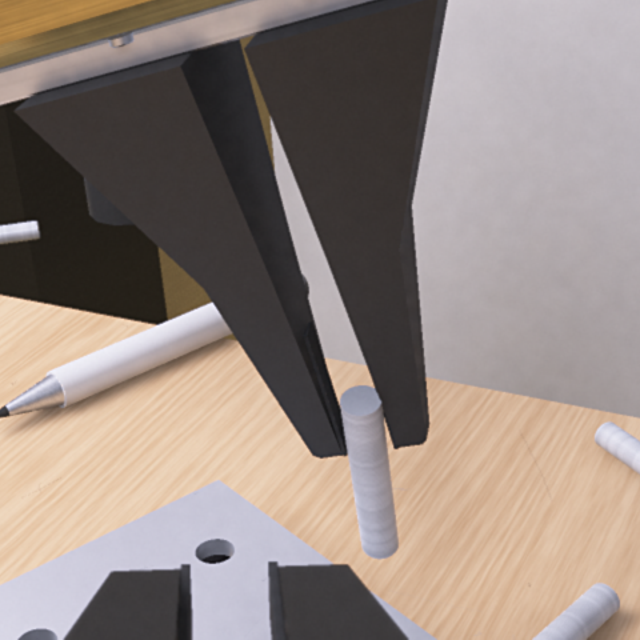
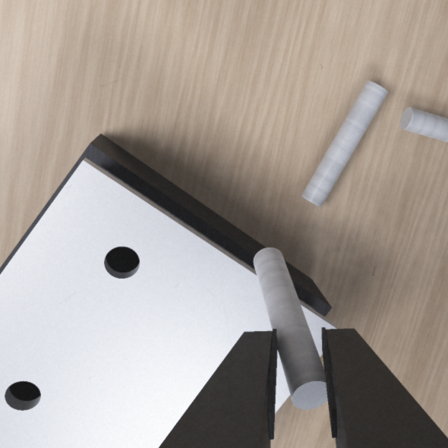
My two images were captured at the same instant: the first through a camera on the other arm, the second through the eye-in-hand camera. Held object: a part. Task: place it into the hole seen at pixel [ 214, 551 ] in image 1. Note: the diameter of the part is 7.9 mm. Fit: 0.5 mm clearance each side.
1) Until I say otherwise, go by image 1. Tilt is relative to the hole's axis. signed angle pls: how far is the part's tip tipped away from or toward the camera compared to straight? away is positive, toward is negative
+15°

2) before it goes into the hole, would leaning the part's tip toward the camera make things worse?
no

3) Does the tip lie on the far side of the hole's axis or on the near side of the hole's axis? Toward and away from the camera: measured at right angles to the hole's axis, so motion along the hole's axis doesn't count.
near side

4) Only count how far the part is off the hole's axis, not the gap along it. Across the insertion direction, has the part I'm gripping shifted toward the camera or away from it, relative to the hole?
It has shifted toward the camera.

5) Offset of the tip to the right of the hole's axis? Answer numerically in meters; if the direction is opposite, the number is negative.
+0.0360

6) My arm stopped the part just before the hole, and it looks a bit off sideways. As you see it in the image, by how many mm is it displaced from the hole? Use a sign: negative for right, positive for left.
-36.0 mm

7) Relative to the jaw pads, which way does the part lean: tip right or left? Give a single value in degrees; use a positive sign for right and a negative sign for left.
-12

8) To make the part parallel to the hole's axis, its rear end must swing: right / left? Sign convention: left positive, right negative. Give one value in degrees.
-4

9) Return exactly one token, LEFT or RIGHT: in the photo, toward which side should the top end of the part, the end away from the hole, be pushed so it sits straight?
RIGHT
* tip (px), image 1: x=380, y=543
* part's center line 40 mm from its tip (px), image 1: x=362, y=416
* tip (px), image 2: x=268, y=259
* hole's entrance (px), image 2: x=122, y=262
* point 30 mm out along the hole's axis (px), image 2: x=110, y=312
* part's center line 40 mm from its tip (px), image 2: x=305, y=376
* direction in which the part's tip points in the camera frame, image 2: [-0.21, -0.51, 0.84]
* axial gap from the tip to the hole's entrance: 0.0065 m
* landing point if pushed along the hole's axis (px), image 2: x=263, y=251
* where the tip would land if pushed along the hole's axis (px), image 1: x=381, y=568
